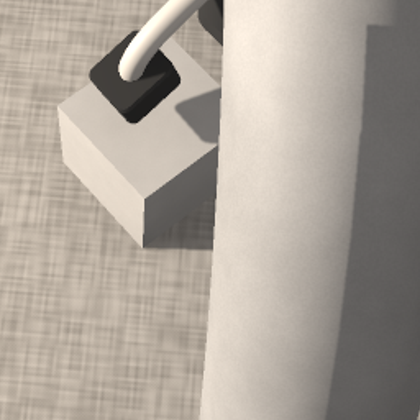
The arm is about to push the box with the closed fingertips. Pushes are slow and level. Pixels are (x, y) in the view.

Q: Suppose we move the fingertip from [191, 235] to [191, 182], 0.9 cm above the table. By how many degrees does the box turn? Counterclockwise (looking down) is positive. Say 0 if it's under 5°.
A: 11
